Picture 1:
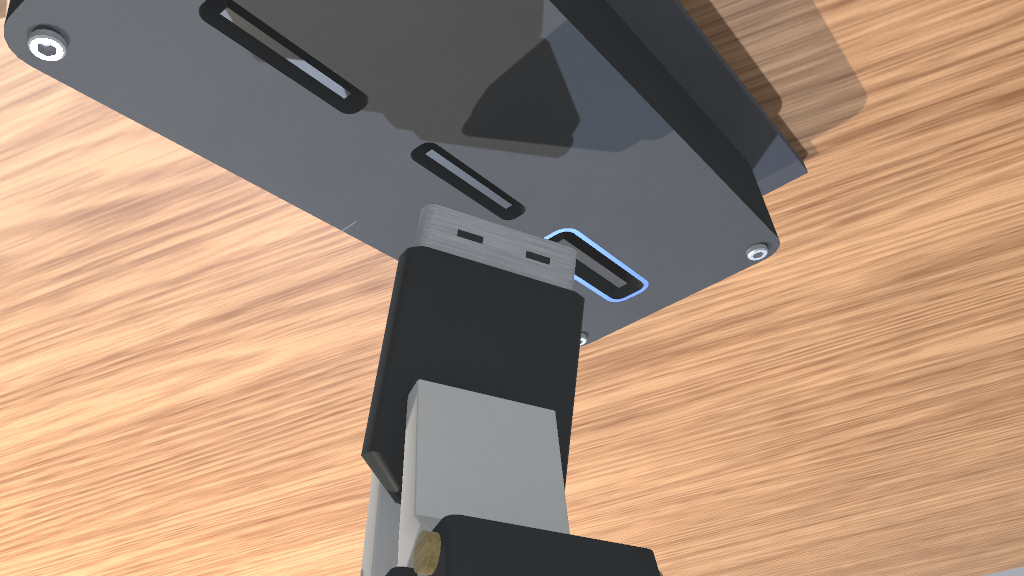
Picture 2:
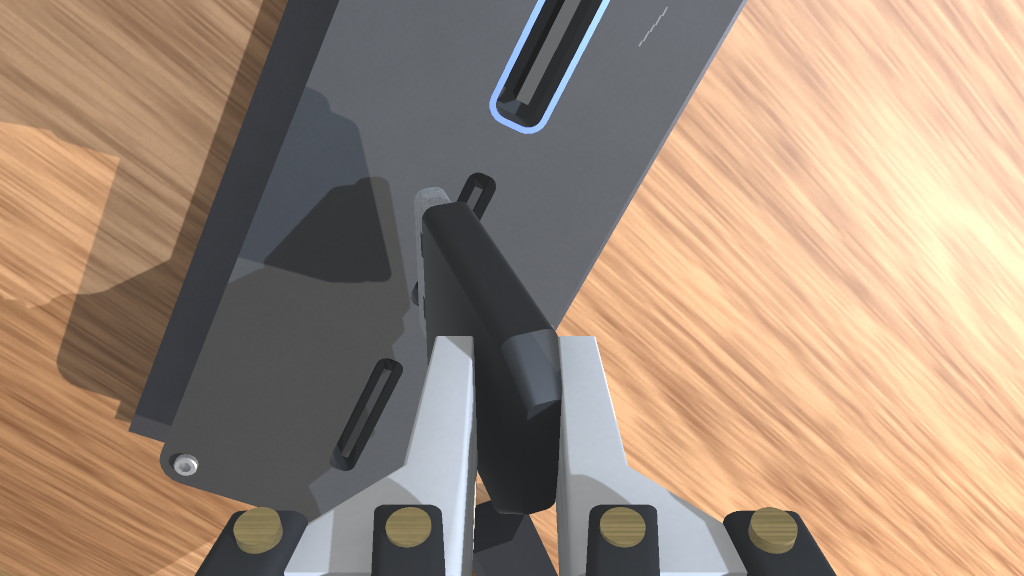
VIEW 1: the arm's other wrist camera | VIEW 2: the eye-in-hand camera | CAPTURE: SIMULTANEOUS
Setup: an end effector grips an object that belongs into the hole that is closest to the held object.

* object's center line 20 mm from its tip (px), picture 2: (470, 330)
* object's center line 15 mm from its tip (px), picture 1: (489, 311)
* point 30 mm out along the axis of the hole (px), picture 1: (493, 324)
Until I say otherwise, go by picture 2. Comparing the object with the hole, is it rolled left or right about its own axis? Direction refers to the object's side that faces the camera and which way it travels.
left
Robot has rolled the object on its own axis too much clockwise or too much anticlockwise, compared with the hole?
anticlockwise
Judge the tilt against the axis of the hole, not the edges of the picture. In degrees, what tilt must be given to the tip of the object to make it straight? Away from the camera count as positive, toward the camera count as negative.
+10°
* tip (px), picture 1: (501, 231)
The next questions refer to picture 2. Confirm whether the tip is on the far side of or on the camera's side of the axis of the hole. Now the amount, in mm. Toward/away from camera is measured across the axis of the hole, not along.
2 mm to the camera's side
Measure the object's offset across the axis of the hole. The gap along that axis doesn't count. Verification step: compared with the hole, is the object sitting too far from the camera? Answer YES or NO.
NO
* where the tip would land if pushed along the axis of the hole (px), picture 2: (431, 232)
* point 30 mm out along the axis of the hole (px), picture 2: (457, 319)
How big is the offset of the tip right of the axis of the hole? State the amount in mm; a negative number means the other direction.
-4
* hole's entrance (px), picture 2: (452, 243)
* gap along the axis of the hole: 13 mm
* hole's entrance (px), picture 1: (471, 184)
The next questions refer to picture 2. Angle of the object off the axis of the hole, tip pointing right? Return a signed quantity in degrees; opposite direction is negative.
-17
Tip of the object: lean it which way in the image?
Right
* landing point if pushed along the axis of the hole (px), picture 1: (491, 173)
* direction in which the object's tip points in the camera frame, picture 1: [0.13, -0.93, 0.36]
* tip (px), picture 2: (431, 261)
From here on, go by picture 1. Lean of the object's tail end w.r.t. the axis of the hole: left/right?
left
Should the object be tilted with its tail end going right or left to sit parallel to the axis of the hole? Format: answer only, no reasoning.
right
